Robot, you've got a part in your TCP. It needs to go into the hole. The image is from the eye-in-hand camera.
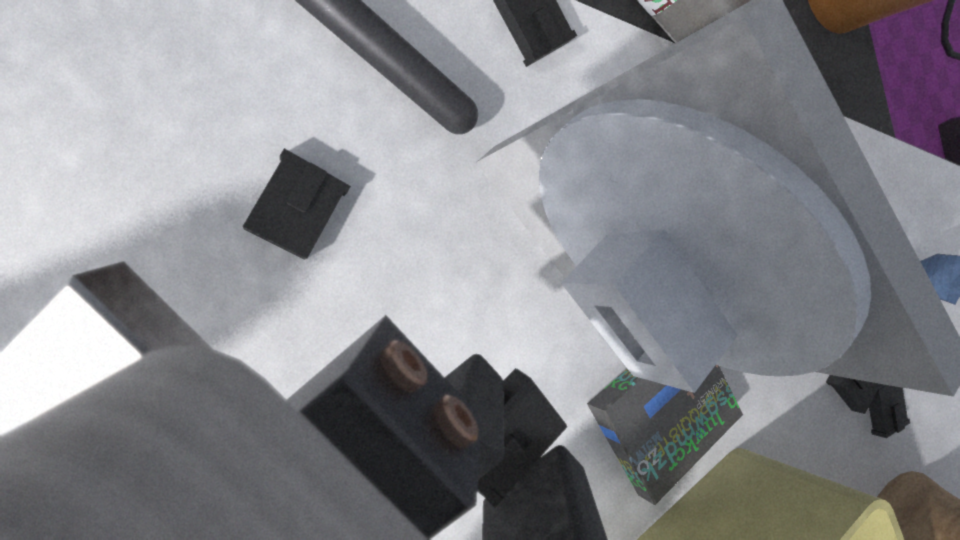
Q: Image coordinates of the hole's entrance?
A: (624, 335)

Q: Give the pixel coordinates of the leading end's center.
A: (542, 396)

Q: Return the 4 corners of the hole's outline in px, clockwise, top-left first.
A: (593, 305), (611, 306), (656, 366), (636, 361)

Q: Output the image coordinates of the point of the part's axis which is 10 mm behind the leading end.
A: (506, 435)

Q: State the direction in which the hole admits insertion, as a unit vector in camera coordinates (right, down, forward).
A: [0.68, -0.67, 0.29]

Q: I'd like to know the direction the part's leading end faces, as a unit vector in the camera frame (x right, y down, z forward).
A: [0.71, -0.67, 0.24]

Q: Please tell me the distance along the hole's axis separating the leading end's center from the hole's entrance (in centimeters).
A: 2.01 cm

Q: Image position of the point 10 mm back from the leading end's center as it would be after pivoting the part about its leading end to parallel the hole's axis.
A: (507, 436)

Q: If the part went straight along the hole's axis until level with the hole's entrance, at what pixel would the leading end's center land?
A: (606, 323)

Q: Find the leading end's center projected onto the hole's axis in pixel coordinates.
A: (560, 411)

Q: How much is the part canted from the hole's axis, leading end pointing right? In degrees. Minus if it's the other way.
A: +2

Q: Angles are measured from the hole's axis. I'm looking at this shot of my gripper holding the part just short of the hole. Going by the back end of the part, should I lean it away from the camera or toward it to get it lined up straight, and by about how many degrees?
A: Toward the camera, 3°

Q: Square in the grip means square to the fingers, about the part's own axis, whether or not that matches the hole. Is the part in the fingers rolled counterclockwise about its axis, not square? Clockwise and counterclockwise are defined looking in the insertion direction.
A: no

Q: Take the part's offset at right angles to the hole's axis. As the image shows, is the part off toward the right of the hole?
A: No

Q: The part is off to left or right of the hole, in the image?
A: Left

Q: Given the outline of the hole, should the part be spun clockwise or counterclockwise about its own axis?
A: counterclockwise

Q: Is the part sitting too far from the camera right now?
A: Yes

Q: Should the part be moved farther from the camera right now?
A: No
